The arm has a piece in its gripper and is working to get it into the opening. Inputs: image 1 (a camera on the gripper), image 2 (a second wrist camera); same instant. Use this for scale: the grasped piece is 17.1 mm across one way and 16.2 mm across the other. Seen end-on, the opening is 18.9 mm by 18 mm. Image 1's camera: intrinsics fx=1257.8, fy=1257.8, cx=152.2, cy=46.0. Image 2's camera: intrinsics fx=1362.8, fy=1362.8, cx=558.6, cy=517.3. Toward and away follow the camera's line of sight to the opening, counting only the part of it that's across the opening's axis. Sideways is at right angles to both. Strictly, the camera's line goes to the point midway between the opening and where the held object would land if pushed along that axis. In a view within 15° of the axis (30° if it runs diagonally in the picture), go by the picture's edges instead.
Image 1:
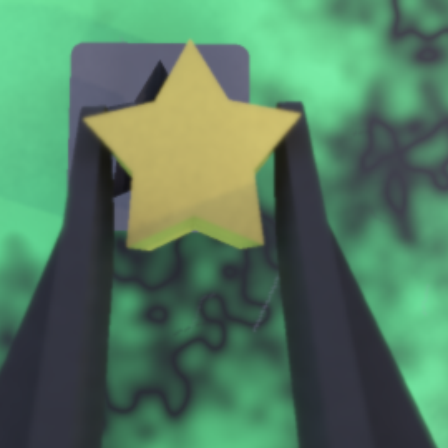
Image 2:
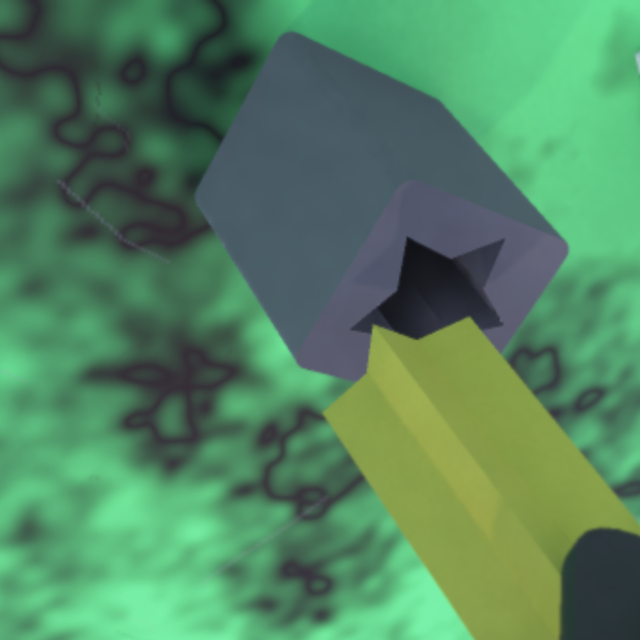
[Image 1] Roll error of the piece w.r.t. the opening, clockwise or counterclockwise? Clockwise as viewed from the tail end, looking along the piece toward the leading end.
counterclockwise

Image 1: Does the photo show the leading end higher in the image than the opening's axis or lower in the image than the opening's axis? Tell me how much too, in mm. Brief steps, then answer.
Leading end at [193, 188], opening at [158, 136]
Gap along the axis ≈ 10.0 mm
Pushed straight in, it lands at [193, 189]
Its miss has a component of 53.5 px down in the image
Scale that way ≈ 7.86 px/mm
Offset = 53.5 / 7.86 = 6.8 mm
Answer: 6.8 mm lower

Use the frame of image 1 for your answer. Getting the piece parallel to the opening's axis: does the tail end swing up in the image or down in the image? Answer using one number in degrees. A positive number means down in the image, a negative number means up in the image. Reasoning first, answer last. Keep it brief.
Leading end at [193, 188]
50 mm back along its center line: [192, 154]
If it were straight, that would be at [197, 174]
The difference has a component of 20.0 px up in the image
At about 12.54 px/mm, that's 20.0 / 12.54 = 1.6 mm
Its tail end leans asin(1.6 / 50) = 2° that way, so its leading end points down in the image
Answer: 2
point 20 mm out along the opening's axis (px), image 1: [154, 125]
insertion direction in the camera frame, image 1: [0.03, 0.13, 0.99]
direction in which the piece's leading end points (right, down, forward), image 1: [0.03, 0.16, 0.99]
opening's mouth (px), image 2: [436, 303]
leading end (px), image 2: [405, 381]
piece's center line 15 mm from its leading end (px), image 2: [478, 478]
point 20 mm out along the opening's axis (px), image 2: [526, 421]
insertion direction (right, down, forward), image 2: [-0.48, -0.66, 0.58]
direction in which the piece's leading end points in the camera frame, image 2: [-0.51, -0.66, 0.56]
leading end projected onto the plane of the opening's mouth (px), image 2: [365, 322]

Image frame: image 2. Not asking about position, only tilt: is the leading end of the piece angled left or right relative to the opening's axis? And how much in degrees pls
1° left

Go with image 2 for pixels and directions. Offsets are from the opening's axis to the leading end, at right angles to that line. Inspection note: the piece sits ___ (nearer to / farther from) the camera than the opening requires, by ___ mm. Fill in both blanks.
Nearer to, 3.7 mm

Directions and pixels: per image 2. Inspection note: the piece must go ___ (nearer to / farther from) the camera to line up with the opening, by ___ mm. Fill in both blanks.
Farther from, 3.7 mm
